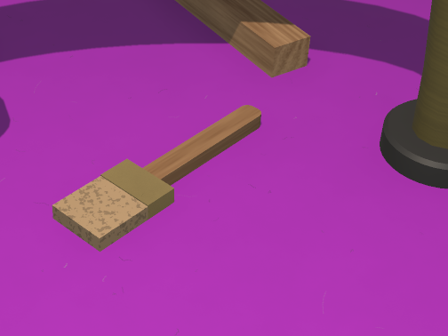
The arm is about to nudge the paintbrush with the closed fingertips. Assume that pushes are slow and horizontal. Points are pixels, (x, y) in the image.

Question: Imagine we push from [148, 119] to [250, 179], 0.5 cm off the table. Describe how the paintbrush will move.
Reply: It slides, and turns clockwise by about 35° (seen from above).
